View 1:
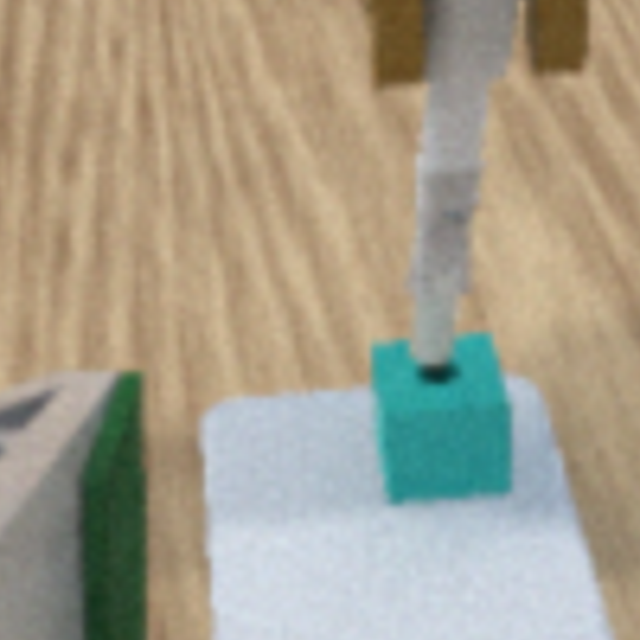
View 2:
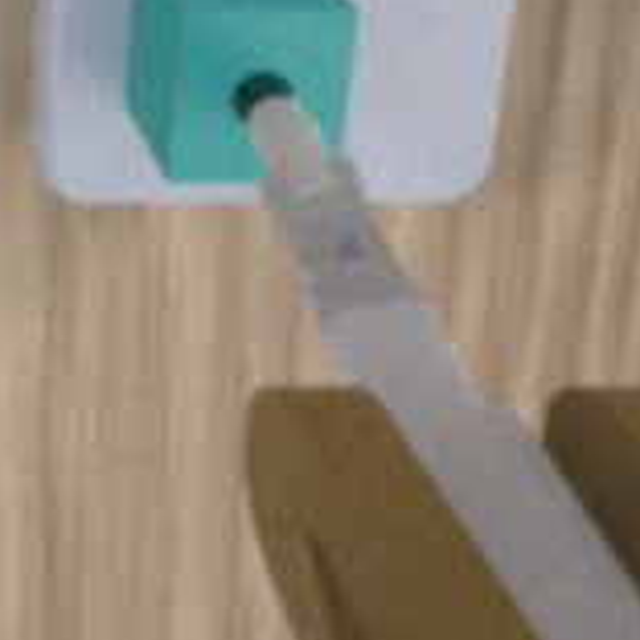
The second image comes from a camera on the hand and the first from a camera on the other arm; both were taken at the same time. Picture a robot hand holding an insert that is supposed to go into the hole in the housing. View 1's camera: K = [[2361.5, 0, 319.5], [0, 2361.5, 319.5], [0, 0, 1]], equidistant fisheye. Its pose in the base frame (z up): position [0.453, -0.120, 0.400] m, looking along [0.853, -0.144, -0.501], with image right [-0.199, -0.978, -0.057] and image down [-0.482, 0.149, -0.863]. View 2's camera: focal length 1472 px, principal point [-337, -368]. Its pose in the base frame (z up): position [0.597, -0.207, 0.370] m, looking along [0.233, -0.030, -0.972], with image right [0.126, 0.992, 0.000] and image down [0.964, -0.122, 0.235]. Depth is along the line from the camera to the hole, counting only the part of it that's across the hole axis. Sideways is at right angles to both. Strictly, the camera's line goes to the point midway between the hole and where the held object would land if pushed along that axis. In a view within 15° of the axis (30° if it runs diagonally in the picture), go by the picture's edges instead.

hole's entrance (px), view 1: [438, 372]
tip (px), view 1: [430, 354]
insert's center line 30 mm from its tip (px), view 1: [456, 99]
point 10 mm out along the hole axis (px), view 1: [435, 291]
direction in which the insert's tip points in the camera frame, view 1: [-0.07, 0.87, 0.49]
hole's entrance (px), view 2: [262, 99]
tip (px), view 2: [278, 123]
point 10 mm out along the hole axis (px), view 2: [317, 175]
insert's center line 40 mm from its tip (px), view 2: [498, 568]
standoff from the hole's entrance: 2 mm
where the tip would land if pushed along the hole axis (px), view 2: [269, 110]
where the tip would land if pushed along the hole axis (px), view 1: [431, 368]

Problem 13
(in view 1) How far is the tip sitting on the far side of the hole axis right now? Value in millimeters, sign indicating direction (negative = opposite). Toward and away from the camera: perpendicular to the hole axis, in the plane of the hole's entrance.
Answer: 1

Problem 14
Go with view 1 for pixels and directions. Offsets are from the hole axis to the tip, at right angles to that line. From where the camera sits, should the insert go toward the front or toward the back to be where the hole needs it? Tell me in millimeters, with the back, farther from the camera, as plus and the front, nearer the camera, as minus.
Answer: -1 mm

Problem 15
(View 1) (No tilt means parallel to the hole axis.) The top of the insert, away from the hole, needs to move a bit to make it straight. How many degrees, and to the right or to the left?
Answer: 7° to the left

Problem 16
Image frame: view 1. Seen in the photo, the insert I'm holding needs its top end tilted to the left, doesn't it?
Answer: Yes

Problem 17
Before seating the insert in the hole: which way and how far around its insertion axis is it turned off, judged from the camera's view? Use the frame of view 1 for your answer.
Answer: counterclockwise 18°

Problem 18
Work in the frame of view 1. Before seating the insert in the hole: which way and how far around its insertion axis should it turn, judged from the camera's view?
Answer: clockwise 18°

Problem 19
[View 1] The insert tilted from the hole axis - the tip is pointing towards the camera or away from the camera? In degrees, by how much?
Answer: towards, 1 degree
